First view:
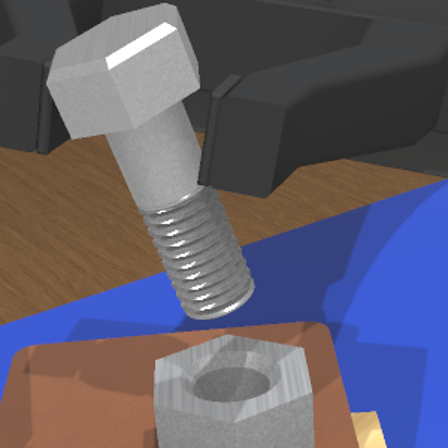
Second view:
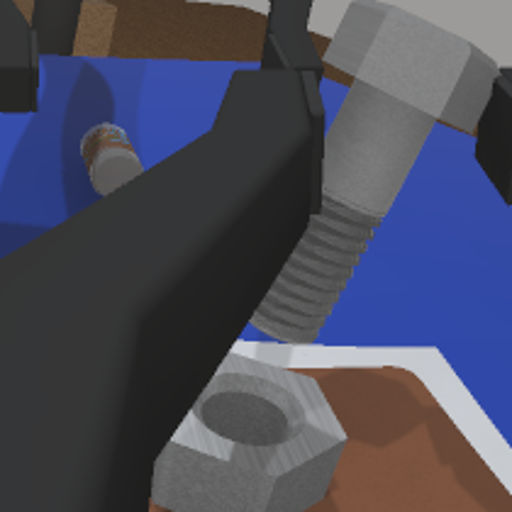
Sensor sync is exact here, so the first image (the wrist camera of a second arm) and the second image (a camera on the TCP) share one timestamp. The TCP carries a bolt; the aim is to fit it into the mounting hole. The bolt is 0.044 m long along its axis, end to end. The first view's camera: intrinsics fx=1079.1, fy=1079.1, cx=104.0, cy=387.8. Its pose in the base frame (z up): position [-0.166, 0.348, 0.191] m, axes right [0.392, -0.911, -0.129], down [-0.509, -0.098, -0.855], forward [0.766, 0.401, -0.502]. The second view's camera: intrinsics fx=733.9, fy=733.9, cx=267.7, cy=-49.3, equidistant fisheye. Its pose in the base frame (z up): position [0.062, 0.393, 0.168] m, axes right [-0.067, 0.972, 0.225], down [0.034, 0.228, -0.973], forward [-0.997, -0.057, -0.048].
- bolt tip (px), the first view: [219, 298]
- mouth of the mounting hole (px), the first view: [230, 375]
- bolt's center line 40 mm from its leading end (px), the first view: [119, 60]
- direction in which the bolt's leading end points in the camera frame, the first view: [0.40, 0.77, 0.50]
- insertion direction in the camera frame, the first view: [0.13, 0.86, 0.50]
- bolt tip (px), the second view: [274, 322]
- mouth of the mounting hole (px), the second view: [248, 407]
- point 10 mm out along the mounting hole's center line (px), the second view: [264, 352]
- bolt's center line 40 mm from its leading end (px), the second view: [417, 55]
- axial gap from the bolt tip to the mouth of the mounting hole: 14 mm
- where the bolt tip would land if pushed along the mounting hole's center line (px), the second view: [250, 403]
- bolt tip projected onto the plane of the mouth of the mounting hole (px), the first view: [226, 379]
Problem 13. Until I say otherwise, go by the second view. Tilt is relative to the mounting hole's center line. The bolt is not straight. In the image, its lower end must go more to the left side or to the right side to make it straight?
right
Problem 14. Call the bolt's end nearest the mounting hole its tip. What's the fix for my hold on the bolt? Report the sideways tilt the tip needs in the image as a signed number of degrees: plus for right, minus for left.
13°
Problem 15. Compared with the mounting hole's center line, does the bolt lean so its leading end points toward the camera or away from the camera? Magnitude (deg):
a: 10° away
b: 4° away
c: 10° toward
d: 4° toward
c
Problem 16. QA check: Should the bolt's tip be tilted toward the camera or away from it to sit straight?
The tip should be tilted 10° away from the camera.
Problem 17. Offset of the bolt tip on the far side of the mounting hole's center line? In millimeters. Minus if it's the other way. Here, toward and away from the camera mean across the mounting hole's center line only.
1
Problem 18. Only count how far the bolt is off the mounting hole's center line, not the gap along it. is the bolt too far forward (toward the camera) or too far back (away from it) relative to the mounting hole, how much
too far back, 1 mm
